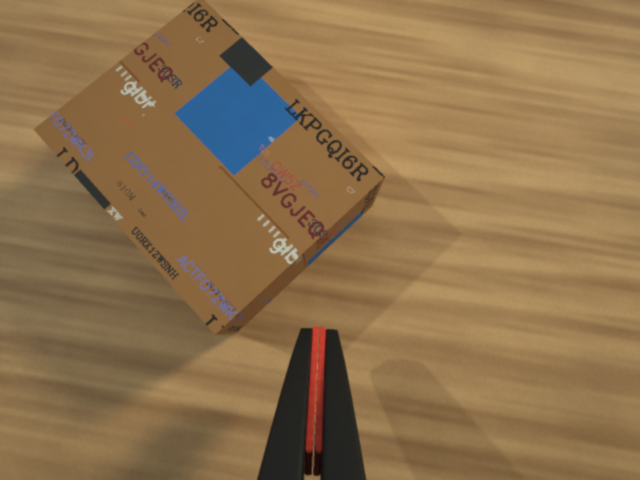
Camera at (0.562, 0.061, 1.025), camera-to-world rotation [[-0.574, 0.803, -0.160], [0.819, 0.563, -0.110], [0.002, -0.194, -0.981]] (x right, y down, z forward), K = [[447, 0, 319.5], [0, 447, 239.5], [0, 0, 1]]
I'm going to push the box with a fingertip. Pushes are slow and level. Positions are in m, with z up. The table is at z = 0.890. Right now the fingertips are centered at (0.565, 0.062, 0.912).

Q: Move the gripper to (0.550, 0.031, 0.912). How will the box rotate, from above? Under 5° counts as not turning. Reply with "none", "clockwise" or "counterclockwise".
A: none

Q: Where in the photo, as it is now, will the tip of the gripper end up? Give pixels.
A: (253, 221)
